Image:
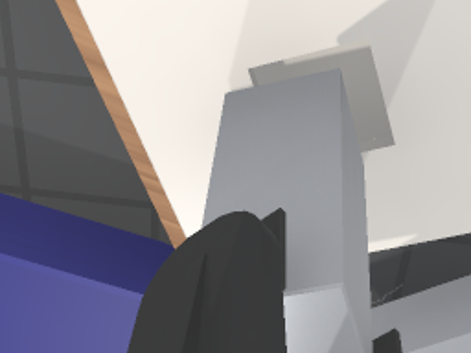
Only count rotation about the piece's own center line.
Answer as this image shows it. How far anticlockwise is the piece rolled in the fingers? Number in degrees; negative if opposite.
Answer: -23

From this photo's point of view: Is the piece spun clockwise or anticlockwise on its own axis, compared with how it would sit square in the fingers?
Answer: clockwise

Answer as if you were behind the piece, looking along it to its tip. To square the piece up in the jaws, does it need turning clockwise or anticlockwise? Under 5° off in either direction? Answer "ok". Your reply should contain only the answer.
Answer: anticlockwise

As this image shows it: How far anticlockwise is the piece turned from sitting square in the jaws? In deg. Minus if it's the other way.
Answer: -23
